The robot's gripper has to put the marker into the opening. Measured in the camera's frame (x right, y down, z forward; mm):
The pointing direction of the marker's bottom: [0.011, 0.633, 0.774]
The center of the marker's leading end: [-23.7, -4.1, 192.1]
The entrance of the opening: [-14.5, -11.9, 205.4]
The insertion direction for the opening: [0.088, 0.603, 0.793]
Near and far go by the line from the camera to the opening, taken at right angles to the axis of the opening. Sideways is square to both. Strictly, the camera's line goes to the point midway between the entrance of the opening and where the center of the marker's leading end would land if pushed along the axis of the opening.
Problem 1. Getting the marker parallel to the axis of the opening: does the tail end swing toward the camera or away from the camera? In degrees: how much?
Toward, 1°
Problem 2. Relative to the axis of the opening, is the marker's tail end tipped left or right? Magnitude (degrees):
Right, 5°
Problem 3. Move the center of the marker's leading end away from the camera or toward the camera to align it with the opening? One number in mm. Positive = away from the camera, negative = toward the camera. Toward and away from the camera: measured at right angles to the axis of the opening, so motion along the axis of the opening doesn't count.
11.6
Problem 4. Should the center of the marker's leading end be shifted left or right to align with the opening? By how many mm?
Right, 11.9 mm
